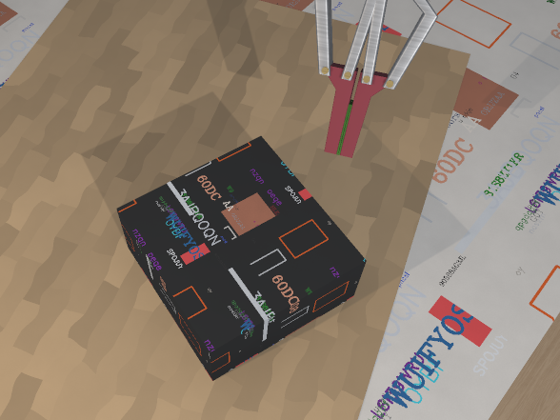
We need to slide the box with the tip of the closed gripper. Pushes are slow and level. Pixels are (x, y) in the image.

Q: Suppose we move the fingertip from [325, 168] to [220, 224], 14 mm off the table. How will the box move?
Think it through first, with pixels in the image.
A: In the image, it goes mostly left.
The center of mass is at [237, 253]. Projected to the push's height, it's at [237, 263].
The push's line passes above the center of mass.
Pushing left, above the center of mass, turns it counterclockwise.
Answer: It slides, and turns counterclockwise by about 30° (seen from above).
